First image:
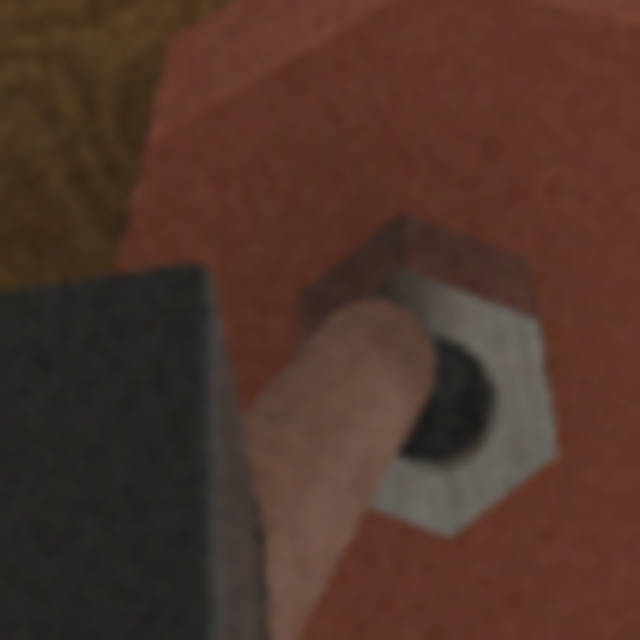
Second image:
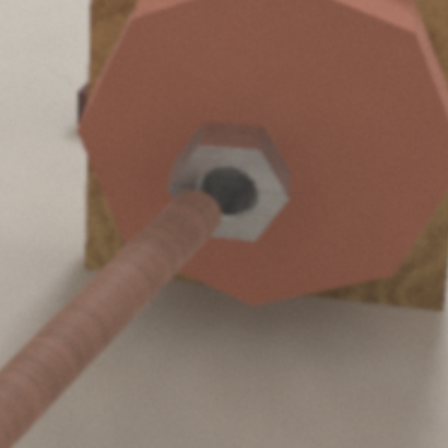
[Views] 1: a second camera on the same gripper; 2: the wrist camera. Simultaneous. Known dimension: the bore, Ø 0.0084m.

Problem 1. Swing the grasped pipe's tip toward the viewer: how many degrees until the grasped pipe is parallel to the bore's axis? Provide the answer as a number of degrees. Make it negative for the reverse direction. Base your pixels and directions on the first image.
16

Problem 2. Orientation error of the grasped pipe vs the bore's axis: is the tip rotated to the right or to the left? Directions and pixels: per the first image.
right

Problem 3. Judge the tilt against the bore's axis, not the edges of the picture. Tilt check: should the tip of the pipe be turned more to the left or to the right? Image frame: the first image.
left

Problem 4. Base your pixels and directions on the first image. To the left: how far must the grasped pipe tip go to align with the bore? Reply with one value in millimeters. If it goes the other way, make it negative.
-3.4

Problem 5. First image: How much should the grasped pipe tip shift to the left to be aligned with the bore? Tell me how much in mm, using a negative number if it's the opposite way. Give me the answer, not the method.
-3.4

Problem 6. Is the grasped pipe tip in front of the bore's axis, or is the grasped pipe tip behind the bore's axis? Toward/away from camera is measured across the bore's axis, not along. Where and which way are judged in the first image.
in front

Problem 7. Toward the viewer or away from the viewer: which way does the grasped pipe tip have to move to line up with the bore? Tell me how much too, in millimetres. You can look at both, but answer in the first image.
away, 3.8 mm
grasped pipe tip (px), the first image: (374, 363)
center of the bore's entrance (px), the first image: (427, 403)
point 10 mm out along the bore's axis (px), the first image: (428, 470)
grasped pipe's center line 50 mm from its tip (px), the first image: (293, 477)
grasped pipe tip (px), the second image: (196, 212)
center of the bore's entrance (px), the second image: (227, 193)
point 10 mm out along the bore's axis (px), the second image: (222, 219)
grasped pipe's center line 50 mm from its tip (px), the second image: (56, 356)
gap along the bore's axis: 2.6 mm
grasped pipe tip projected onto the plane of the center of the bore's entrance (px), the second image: (198, 206)
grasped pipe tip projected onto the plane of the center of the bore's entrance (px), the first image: (374, 347)
